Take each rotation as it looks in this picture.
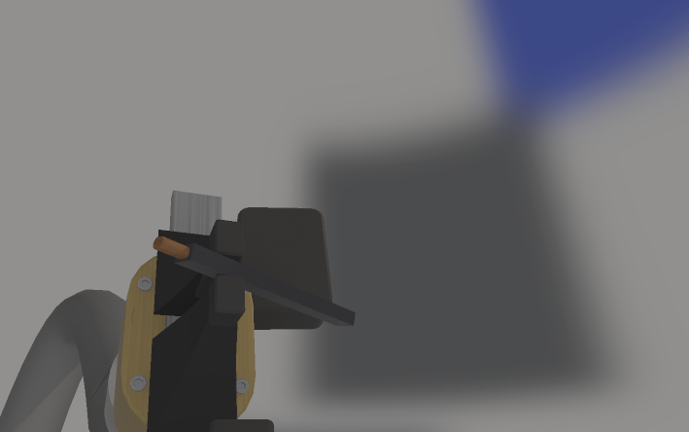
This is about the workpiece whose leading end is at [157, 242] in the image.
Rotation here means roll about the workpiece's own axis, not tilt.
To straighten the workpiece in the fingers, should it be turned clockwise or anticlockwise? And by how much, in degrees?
anticlockwise, 15°
